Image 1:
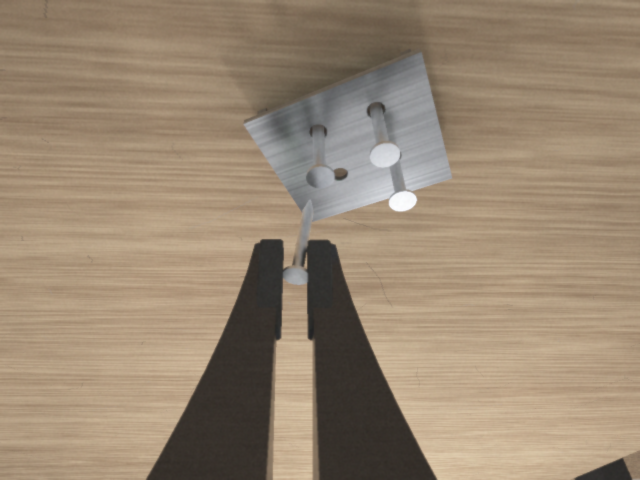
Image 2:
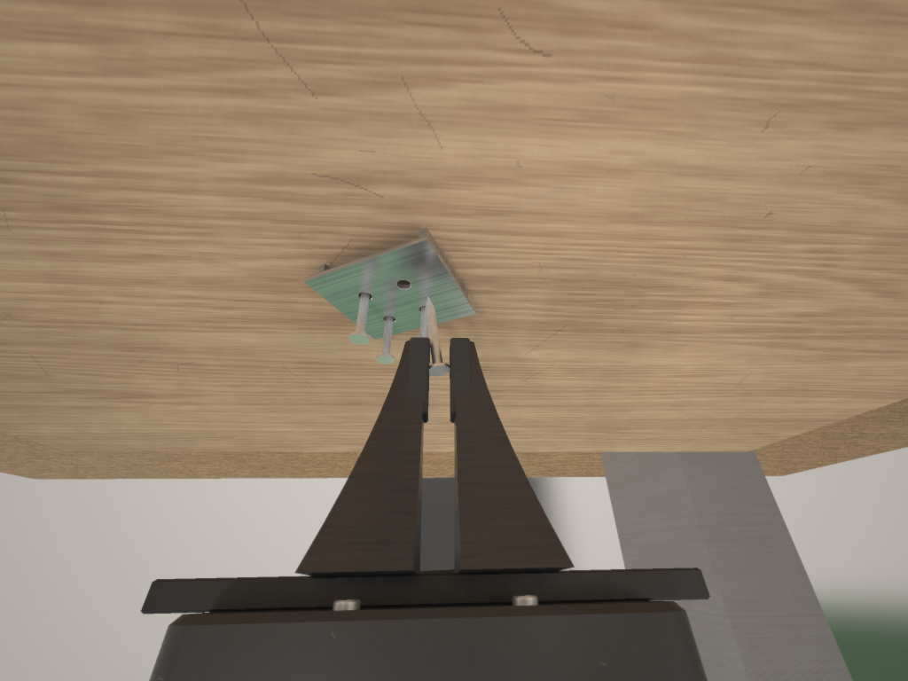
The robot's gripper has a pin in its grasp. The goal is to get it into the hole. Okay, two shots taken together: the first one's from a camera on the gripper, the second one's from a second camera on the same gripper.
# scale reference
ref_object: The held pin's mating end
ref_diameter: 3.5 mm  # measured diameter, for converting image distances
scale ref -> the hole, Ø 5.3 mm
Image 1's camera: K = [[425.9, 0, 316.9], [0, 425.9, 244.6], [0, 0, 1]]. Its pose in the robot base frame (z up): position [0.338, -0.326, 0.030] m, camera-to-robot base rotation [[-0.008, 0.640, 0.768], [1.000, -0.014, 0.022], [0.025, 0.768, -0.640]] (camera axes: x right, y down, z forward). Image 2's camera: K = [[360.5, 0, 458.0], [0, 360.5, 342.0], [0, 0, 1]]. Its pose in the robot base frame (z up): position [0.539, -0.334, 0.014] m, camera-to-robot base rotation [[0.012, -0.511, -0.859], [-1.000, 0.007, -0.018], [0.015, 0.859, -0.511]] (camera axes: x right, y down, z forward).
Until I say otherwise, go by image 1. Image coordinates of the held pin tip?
(310, 199)
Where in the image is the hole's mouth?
(339, 174)
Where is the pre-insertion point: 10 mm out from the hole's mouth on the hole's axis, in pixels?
(341, 195)
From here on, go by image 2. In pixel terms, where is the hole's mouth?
(403, 284)
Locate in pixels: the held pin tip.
(428, 297)
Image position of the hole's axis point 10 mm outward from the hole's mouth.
(402, 305)
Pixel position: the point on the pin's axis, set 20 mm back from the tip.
(434, 343)
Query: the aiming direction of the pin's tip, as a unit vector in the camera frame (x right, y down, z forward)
[-0.16, -0.85, 0.50]
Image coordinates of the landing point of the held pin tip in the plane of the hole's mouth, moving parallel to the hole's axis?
(428, 279)
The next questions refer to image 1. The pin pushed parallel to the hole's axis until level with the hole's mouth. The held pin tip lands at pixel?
(309, 182)
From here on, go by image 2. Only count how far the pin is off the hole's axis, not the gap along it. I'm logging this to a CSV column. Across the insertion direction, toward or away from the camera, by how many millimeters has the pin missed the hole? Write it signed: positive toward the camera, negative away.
4.4
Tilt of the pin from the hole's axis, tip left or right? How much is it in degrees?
8 deg left
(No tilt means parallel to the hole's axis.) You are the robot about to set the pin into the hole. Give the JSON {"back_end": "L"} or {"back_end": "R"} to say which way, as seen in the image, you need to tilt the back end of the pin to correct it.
{"back_end": "L"}
